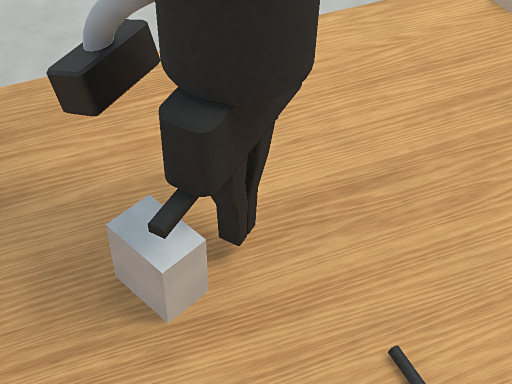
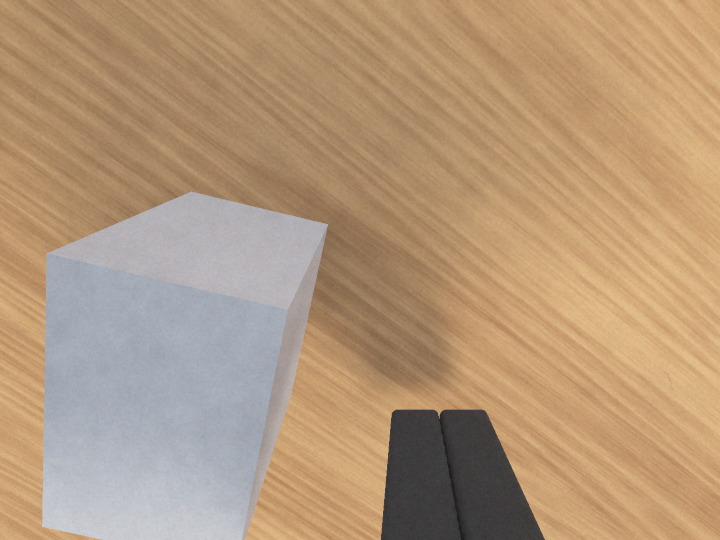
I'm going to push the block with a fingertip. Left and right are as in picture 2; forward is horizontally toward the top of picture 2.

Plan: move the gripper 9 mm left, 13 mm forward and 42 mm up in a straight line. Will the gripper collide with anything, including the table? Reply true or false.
false
